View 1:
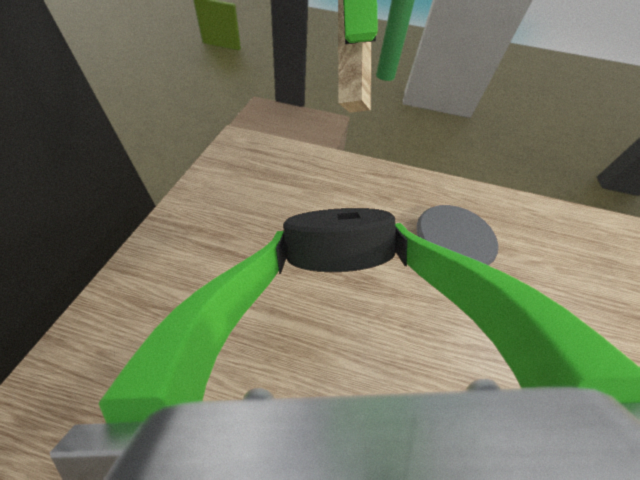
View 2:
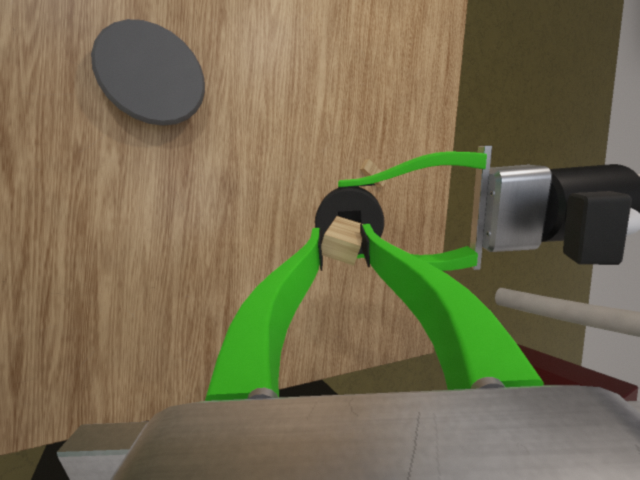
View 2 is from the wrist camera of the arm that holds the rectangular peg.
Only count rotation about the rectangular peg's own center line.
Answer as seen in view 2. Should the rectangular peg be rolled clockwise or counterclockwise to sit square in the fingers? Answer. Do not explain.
counterclockwise
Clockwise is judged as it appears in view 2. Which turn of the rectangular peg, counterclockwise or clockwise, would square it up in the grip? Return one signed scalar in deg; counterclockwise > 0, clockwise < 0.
20.2
